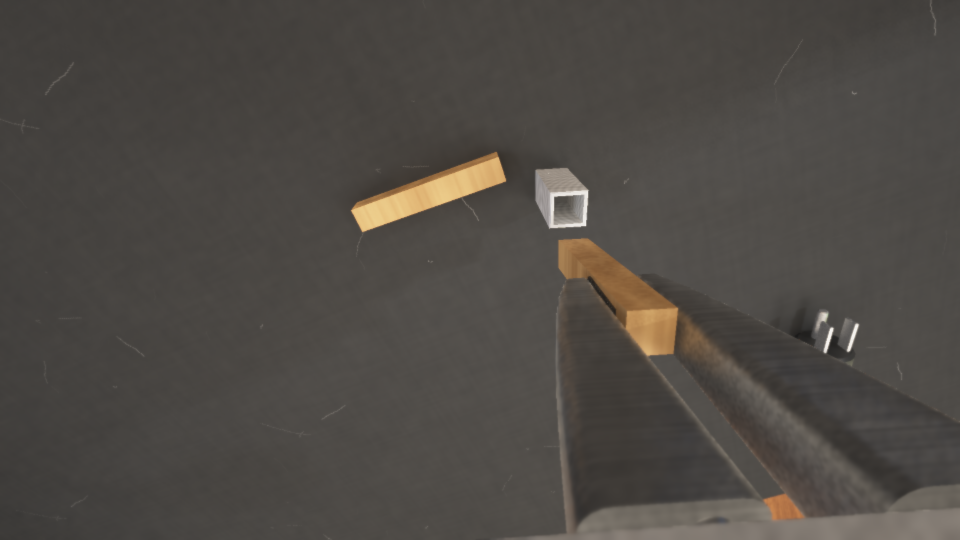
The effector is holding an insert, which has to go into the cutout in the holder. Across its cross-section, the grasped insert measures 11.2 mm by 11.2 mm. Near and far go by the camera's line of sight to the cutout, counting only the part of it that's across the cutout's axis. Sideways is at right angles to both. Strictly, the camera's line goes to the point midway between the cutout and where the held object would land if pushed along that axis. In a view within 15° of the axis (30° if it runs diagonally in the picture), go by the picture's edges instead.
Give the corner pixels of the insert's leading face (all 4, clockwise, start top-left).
x=558, y=240, x=587, y=238, x=587, y=266, x=558, y=267

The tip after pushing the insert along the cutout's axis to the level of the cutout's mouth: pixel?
x=567, y=243

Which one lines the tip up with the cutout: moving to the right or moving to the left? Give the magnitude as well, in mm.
7.3 mm right

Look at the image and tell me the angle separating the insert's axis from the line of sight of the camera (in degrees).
20.5

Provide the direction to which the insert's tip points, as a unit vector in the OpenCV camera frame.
[-0.03, -0.29, 0.96]

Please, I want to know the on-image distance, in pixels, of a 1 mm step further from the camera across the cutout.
2.3

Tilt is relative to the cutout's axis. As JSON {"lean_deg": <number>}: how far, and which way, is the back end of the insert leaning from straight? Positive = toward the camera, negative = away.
{"lean_deg": 8.8}

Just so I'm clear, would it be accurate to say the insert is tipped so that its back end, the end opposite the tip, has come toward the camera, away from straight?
Yes

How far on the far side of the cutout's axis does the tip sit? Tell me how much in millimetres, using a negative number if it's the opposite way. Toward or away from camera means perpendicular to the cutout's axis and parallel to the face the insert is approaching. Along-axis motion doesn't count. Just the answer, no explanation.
+12.4

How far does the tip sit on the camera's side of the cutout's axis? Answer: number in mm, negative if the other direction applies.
-12.4

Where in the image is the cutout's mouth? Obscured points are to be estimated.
x=568, y=210

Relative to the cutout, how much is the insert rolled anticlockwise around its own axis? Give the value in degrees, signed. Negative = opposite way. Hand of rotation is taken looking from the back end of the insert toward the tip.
-0.6

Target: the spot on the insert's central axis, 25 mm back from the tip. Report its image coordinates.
x=591, y=272

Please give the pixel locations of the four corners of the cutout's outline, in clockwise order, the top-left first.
x=554, y=196, x=584, y=194, x=582, y=223, x=553, y=225

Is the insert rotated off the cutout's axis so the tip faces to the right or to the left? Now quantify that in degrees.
5.5 deg left

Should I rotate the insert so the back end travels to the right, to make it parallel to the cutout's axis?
no

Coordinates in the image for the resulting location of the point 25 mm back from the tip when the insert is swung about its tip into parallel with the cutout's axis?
x=590, y=284

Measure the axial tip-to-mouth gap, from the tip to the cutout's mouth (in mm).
9.5

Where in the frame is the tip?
x=573, y=253
